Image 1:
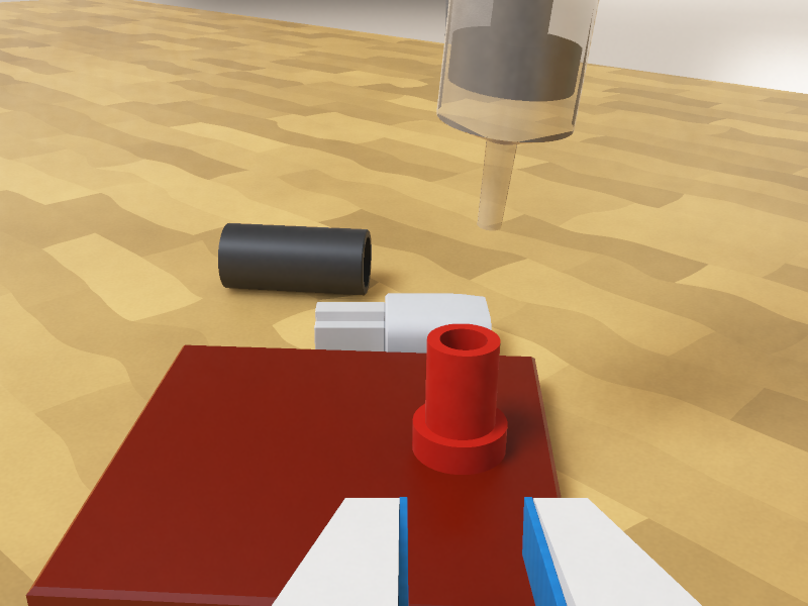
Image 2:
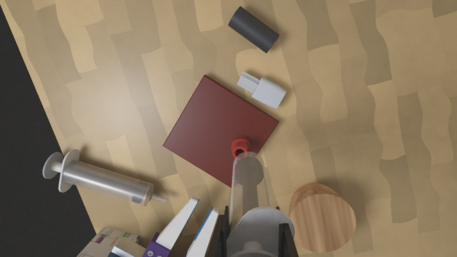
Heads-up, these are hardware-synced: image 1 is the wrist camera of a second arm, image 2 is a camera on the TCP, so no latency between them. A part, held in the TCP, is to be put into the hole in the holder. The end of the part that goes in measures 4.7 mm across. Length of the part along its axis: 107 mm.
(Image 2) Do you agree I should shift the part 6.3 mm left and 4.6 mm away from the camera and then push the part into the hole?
Not yet. Tilt the part's back end 2° left and 6° toward the camera, pivoting on its leading end. Then make that move, and push it straight in.
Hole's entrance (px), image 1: (463, 339)
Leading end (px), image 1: (489, 225)
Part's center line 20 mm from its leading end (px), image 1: (508, 99)
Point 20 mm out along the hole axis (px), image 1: (469, 217)
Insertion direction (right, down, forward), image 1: [-0.01, 0.91, 0.41]
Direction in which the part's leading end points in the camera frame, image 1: [-0.09, 0.87, 0.48]
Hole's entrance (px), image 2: (239, 153)
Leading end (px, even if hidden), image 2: (248, 155)
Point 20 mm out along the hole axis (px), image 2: (238, 162)
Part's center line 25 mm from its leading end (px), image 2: (248, 171)
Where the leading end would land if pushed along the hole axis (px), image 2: (248, 148)
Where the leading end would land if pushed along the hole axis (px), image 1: (483, 320)
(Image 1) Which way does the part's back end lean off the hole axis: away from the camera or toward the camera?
Toward
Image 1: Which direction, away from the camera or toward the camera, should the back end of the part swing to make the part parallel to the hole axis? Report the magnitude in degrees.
4° away
